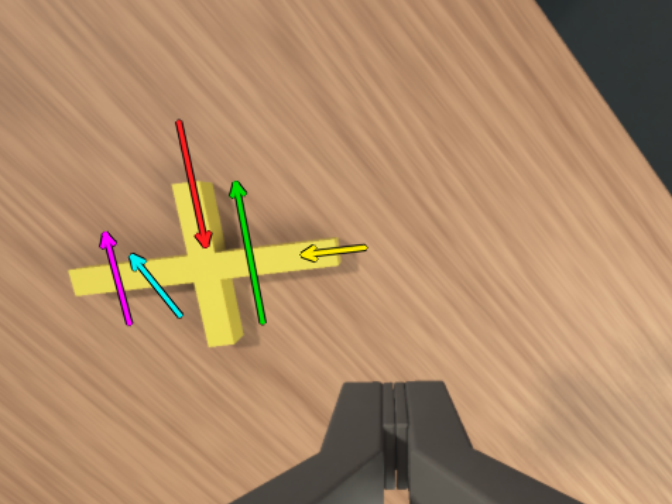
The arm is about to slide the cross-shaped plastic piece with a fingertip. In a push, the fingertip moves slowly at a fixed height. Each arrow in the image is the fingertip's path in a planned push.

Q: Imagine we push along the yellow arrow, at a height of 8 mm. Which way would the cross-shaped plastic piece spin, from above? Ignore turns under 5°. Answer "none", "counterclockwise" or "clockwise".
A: none
